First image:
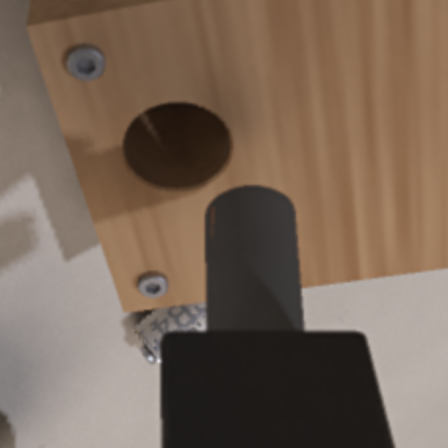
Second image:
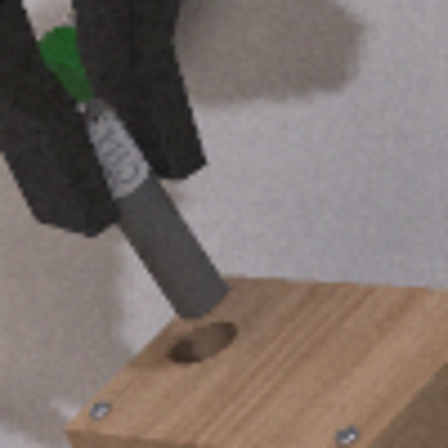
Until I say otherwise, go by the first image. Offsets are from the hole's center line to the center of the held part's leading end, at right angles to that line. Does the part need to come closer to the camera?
Yes.
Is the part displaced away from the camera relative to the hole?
Yes
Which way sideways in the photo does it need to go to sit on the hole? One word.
left
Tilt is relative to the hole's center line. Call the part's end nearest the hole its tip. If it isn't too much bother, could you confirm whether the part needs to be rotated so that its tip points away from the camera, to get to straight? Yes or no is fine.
Yes
